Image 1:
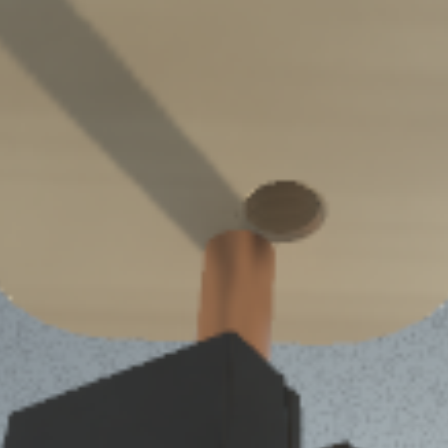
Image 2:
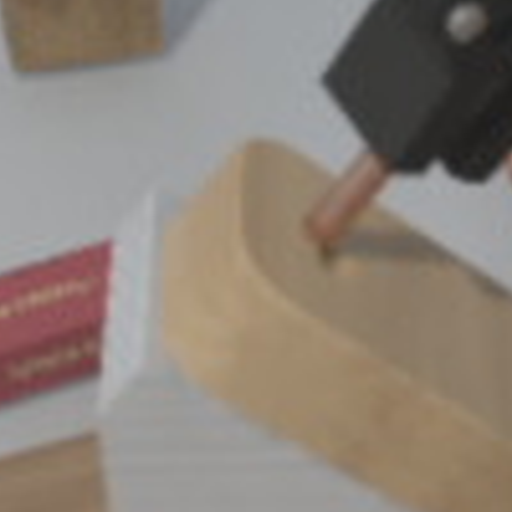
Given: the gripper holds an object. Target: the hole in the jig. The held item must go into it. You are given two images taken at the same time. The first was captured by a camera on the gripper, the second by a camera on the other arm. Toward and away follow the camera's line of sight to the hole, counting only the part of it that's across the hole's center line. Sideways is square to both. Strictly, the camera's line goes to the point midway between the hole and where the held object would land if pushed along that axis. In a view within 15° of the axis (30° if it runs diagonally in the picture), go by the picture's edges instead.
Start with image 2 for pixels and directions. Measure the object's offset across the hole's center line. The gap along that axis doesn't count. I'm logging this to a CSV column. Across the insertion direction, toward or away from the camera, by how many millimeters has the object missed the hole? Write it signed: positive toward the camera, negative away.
-1.0
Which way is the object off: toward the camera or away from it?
Away from the camera, 1.0 mm.
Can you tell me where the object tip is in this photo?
[316, 236]
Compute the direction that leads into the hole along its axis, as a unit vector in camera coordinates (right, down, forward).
[-0.62, 0.57, 0.54]
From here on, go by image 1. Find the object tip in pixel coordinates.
[240, 250]
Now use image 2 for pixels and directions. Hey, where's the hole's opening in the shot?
[337, 264]
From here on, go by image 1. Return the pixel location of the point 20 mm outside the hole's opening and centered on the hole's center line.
[303, 431]
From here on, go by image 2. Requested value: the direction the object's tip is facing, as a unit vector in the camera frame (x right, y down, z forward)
[-0.62, 0.64, 0.46]
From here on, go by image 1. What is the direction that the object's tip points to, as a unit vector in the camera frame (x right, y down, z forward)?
[0.07, -0.80, 0.60]
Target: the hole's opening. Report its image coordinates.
[282, 213]
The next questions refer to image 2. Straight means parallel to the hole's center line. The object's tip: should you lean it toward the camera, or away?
away
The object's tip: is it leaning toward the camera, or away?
toward
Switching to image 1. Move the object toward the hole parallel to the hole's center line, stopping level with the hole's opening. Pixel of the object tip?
[240, 246]
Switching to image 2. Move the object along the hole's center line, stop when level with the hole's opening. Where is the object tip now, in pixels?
[314, 238]
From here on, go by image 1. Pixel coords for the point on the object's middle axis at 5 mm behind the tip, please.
[236, 298]
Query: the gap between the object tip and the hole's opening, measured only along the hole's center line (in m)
0.0004
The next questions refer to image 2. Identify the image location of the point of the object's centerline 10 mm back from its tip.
[359, 184]
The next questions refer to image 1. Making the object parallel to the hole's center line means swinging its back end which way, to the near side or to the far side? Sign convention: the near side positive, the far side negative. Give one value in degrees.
-2
